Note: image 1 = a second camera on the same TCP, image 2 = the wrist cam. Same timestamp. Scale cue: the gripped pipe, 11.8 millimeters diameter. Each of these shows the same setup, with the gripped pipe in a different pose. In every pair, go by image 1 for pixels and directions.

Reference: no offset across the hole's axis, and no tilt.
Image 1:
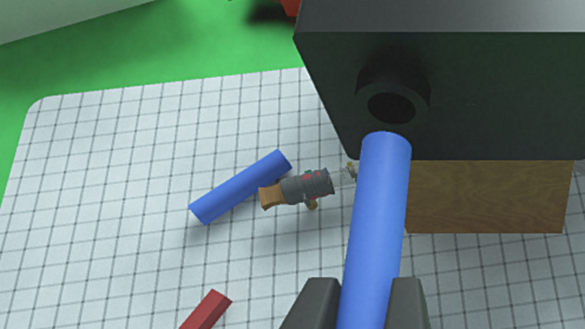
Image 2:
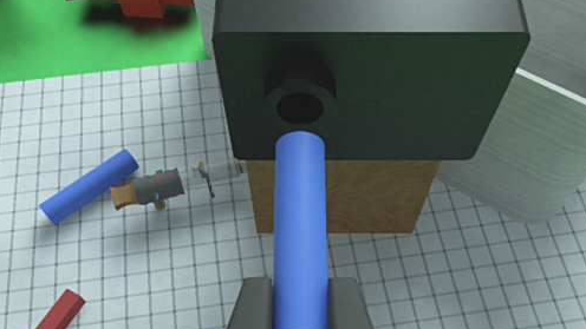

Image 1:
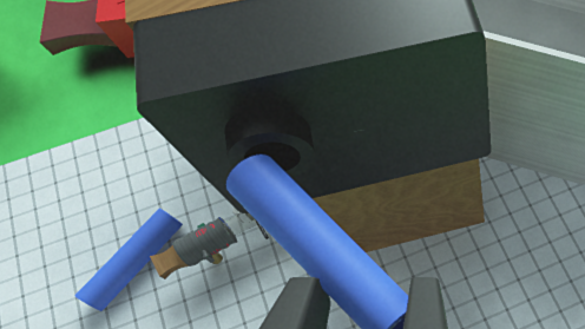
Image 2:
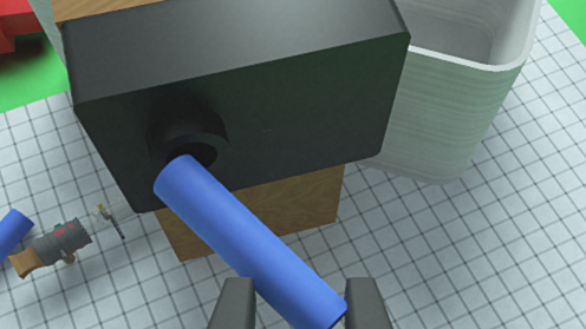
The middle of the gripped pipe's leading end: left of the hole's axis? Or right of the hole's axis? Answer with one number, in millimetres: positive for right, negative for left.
-5.1
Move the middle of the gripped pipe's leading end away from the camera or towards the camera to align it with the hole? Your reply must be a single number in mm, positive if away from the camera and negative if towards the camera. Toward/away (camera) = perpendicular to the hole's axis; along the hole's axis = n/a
0.1
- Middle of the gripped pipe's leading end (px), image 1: (250, 175)
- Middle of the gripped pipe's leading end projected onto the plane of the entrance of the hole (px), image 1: (248, 159)

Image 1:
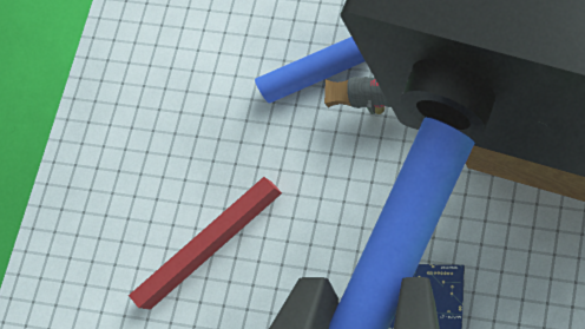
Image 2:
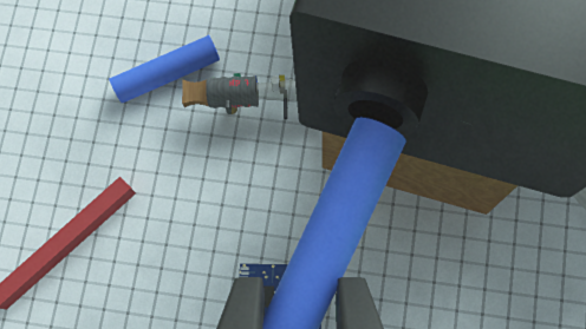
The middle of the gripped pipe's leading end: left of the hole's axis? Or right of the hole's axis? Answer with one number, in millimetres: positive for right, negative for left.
2.3
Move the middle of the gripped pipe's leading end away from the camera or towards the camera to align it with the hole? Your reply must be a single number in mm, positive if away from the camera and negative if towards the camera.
-0.9
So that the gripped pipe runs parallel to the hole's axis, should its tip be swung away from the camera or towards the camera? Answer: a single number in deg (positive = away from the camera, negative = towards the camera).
11
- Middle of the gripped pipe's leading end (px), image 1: (449, 131)
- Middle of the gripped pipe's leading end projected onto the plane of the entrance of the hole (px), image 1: (453, 121)

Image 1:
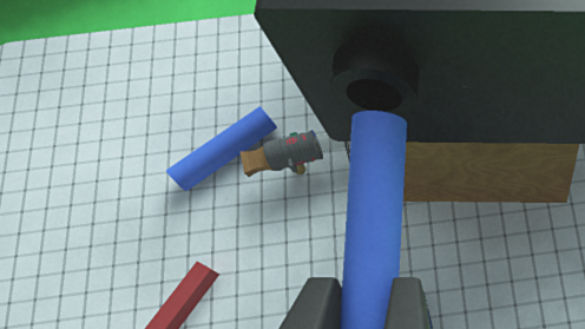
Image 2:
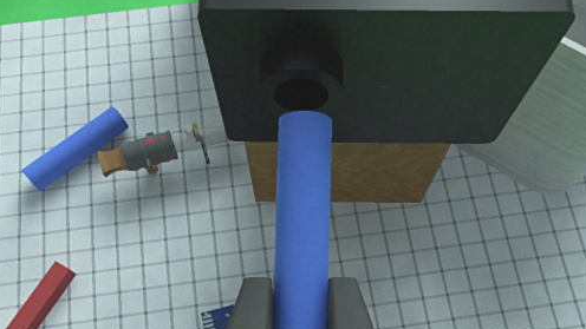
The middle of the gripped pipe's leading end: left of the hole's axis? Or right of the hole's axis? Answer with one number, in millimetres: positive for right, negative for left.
1.7
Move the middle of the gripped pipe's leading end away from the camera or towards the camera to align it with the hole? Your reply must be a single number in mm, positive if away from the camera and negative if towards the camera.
-2.2
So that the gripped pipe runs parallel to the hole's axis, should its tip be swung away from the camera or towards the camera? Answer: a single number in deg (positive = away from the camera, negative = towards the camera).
12
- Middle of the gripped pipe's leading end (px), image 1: (379, 121)
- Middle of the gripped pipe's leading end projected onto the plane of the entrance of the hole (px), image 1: (381, 102)

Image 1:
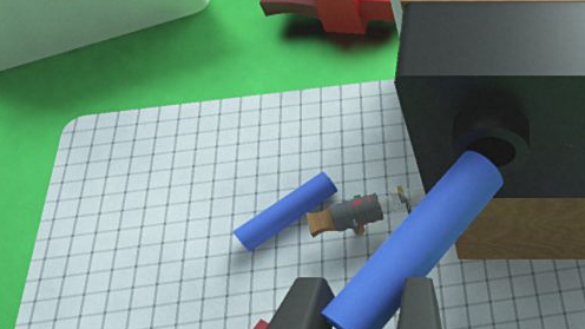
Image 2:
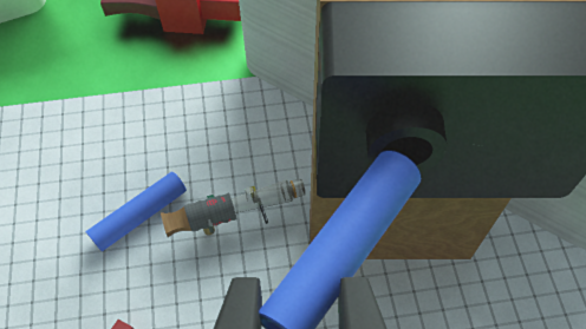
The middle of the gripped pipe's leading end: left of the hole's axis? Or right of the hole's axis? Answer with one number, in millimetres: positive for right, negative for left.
-1.8
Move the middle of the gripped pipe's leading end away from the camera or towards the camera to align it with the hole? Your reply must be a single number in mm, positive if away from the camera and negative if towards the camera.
-2.0
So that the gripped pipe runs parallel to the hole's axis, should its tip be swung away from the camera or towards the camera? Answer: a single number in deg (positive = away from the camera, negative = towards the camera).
3
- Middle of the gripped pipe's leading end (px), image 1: (482, 169)
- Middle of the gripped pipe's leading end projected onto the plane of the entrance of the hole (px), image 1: (483, 157)

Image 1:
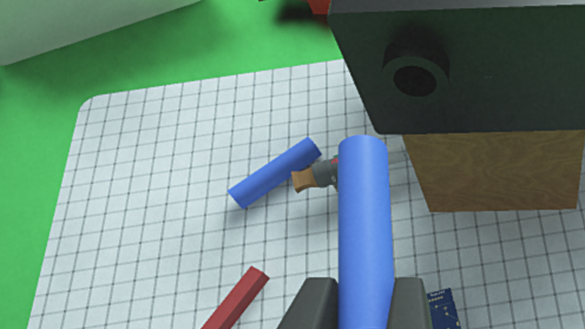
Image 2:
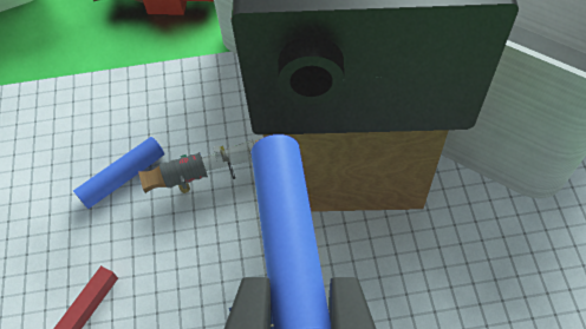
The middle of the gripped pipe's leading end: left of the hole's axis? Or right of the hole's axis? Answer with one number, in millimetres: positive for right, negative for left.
-11.0
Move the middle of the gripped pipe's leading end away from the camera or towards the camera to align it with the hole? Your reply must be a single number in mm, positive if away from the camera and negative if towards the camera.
4.7
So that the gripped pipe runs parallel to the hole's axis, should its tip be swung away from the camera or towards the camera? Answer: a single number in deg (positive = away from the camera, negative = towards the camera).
-4
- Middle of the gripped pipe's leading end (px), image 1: (363, 150)
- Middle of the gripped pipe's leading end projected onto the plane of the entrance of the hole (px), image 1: (375, 61)
